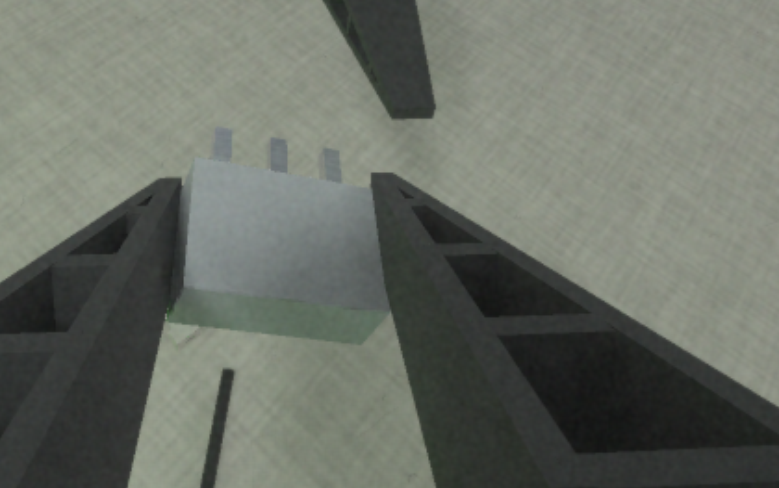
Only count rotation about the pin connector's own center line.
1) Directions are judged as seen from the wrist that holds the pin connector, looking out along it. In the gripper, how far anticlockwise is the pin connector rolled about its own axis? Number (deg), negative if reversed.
-19

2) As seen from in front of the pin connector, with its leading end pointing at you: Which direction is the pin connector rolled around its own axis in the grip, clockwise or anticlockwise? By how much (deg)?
anticlockwise, 19 degrees

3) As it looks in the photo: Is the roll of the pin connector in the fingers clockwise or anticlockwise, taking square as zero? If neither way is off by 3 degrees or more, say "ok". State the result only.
clockwise

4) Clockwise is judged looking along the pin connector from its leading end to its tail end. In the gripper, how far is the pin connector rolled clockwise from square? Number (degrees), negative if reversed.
-19
